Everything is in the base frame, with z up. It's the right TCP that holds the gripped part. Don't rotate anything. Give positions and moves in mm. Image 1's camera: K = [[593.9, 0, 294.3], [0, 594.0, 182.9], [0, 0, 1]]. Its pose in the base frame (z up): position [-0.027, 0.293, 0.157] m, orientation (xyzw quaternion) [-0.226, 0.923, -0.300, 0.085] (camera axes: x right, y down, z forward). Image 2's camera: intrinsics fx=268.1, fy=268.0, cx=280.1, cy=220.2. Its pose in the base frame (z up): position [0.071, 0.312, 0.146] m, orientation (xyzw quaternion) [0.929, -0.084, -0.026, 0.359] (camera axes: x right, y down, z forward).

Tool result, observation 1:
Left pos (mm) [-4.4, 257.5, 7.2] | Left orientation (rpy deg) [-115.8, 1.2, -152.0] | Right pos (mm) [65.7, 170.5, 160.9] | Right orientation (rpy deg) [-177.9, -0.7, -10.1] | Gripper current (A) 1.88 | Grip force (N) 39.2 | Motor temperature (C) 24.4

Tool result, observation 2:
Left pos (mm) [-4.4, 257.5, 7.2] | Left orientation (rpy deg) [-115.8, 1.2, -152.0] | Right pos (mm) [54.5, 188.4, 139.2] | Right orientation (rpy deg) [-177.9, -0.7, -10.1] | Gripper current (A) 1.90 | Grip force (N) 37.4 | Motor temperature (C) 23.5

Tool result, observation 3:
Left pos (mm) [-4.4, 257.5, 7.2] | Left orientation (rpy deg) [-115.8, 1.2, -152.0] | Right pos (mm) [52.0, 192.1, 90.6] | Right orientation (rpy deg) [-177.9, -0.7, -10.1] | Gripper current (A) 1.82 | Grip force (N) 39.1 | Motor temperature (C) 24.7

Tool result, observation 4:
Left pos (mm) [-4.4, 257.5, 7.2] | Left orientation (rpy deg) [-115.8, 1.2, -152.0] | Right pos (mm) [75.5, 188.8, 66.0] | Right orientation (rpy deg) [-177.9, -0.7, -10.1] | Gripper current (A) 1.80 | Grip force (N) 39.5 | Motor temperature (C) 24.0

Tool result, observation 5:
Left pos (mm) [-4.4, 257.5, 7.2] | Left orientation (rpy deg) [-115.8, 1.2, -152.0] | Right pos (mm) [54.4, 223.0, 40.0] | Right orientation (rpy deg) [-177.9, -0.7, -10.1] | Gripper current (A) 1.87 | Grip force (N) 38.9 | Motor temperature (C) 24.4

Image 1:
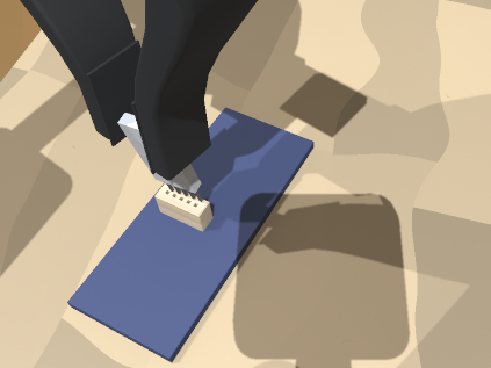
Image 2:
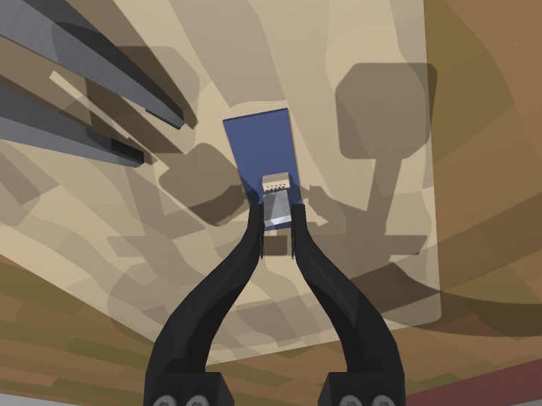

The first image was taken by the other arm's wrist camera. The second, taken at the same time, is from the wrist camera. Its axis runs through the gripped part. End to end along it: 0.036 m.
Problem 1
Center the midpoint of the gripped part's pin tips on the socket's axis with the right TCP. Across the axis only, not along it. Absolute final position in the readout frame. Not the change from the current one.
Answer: [55.5, 224.3, 40.0]
